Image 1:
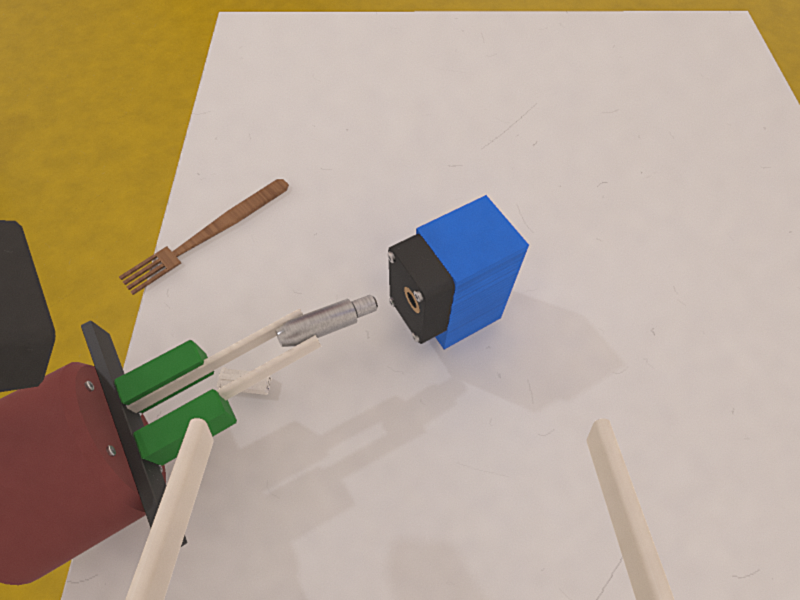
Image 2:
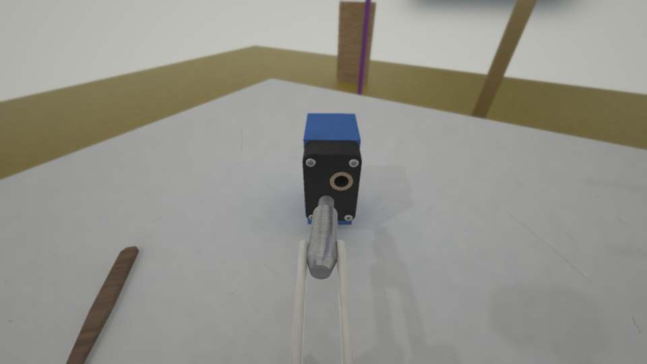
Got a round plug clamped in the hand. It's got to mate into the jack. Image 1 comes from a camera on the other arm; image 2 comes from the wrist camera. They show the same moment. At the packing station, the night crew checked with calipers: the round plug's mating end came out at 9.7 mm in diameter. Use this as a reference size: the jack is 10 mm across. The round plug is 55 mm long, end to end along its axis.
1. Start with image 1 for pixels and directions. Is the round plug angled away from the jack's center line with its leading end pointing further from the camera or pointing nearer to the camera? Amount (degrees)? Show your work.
If it were straight, the round plug would be seen about 78° from end-on
It's seen about 73° from end-on
Its tail end leans 78 - 73 = 5° nearer to the camera, so its leading end points further from the camera
So: further, 5 degrees
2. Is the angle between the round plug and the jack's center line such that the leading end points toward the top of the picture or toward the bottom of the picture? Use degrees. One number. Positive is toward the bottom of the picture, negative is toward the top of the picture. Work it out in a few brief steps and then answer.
Leading end at (375, 302)
50 mm back along its center line: (287, 335)
If it were straight, that would be at (290, 344)
The difference has a component of 9.8 px toward the top of the picture
At about 1.94 px/mm, that's 9.8 / 1.94 = 5.1 mm
Its tail end leans asin(5.1 / 50) = 6° that way, so its leading end points toward the bottom of the picture
So: 6
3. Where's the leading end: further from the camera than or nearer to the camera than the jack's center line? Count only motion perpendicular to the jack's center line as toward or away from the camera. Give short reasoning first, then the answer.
Image 1: leading end at (375, 302), jack at (411, 300)
Image 2: leading end at (326, 200), jack at (341, 181)
Let g be the gap along the axis, d the offset away from image 1's camera, and s the offset downward in image 1
s ≈ -8.1 mm
In image 1 it looks 18.3 mm out along the axis: 0.96 g + 0.27 d = 18.3
In image 2 it looks -10.1 mm across the axis (right is positive): -0.52 d + 0.85 s = -10.1
Solving: g = 17.3 mm, d = 6.2 mm
So: further
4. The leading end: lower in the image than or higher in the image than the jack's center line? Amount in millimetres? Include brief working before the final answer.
Leading end at (375, 302), jack at (411, 300)
Gap along the axis ≈ 17.3 mm
Pushed straight in, it lands at (402, 288)
Its miss has a component of 14.9 px toward the top of the picture
Scale that way ≈ 1.83 px/mm
Offset = 14.9 / 1.83 = 8.1 mm
So: higher, 8.1 mm
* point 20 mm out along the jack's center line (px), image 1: (379, 316)
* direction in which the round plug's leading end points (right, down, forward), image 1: [0.88, -0.34, 0.34]
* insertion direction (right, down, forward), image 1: [0.86, -0.44, 0.25]
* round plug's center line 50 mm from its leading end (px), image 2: (321, 264)
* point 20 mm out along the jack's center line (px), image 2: (342, 201)
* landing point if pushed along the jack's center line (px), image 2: (326, 183)
